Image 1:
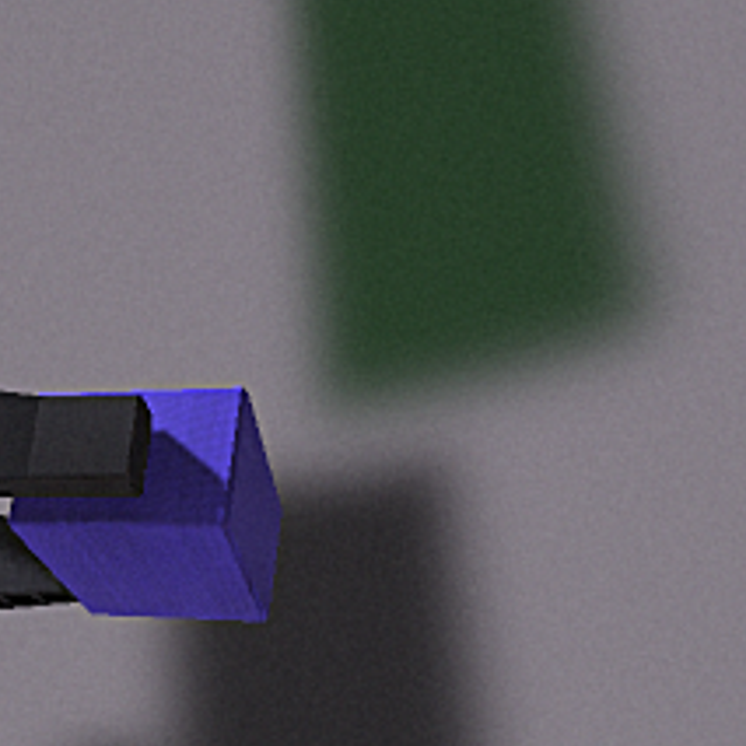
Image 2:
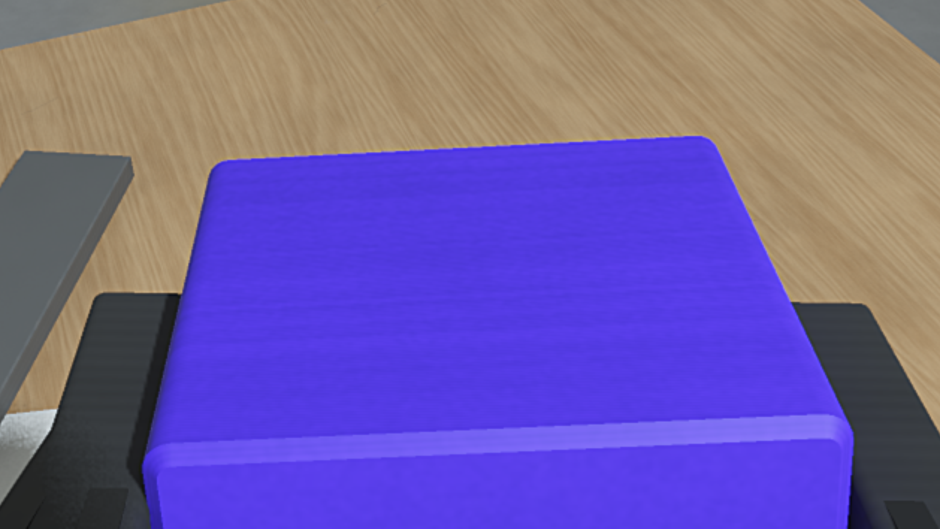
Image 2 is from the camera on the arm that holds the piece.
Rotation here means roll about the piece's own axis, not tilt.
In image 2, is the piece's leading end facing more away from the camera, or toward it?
Away
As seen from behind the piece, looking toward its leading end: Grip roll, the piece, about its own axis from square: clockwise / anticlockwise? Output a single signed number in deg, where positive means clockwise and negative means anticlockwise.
-4
